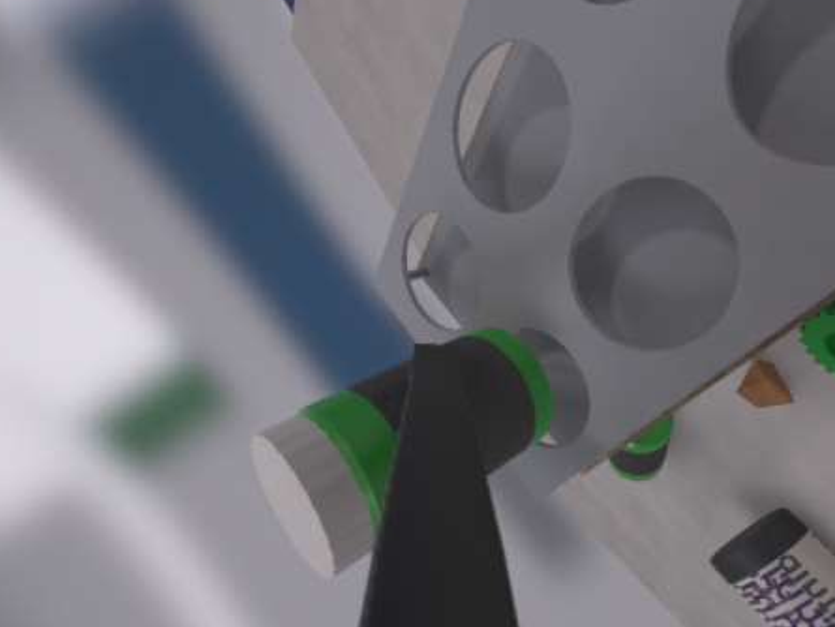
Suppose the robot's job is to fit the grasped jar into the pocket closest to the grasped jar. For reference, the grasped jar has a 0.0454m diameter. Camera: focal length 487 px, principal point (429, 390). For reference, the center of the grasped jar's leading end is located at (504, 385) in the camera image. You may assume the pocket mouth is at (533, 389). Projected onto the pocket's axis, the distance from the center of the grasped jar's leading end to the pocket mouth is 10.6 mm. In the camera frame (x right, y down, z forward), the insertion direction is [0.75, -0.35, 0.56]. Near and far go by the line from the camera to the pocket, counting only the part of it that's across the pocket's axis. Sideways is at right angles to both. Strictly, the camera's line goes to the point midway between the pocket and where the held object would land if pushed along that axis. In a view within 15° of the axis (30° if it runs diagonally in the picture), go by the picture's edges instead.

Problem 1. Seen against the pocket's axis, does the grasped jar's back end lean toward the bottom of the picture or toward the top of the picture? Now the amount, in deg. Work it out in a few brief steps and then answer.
Leading end at (504, 385)
50 mm back along its center line: (393, 448)
If it were straight, that would be at (394, 443)
The difference has a component of 4.2 px toward the bottom of the picture
At about 3.32 px/mm, that's 4.2 / 3.32 = 1.3 mm
Its back end leans asin(1.3 / 50) = 1° that way, so its leading end points toward the top of the picture
Answer: Down, 1°
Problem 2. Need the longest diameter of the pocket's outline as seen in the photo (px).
129 px
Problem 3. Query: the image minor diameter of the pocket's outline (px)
92 px
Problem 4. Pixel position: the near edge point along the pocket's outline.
(578, 365)
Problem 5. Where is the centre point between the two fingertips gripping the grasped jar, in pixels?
(434, 423)
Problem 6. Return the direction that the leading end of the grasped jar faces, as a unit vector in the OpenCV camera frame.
[0.75, -0.39, 0.53]
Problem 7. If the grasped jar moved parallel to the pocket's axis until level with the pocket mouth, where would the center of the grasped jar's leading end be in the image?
(523, 375)
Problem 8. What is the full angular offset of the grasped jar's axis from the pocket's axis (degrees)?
2°
